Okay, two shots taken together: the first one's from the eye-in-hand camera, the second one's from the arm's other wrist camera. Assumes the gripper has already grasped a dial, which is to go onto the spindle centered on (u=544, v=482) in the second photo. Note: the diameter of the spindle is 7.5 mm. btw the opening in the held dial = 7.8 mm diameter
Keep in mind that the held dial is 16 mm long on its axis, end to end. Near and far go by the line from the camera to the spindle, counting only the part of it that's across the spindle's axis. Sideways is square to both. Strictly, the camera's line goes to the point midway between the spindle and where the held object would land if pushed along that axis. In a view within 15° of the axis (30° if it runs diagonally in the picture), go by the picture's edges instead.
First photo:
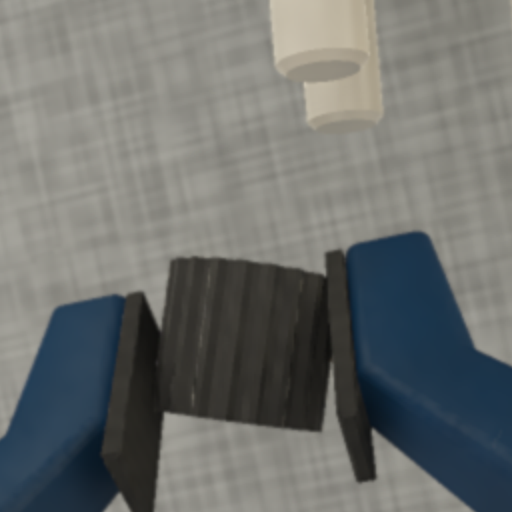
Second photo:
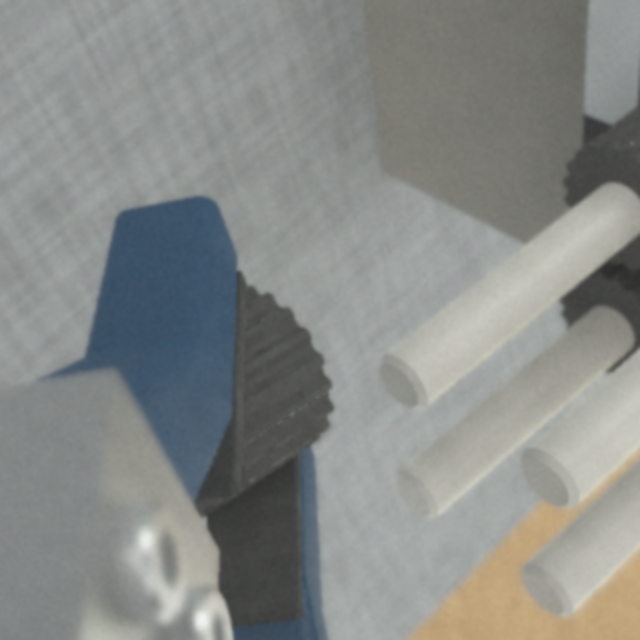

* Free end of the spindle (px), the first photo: (323, 71)
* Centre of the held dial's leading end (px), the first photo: (256, 272)
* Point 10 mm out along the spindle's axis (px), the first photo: (333, 197)
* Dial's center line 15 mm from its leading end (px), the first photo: (237, 414)
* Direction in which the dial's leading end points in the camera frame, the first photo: [0.13, -0.99, 0.03]
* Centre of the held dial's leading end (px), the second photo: (269, 366)
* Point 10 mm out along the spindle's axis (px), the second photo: (476, 543)
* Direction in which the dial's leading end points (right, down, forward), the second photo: [0.71, -0.45, 0.54]
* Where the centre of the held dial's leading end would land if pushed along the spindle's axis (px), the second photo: (362, 297)
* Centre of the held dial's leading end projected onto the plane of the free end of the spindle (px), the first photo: (245, 147)
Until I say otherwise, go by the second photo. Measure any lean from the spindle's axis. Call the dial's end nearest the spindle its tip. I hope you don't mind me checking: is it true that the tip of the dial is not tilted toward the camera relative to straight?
Yes
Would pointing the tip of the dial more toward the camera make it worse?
No
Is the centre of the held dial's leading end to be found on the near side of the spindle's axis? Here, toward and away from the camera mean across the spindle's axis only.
No
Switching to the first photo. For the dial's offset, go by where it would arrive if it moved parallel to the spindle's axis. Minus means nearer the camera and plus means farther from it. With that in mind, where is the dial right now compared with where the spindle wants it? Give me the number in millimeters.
+25.9 mm
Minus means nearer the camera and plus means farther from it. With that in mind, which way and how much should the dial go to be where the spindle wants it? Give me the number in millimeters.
-25.9 mm
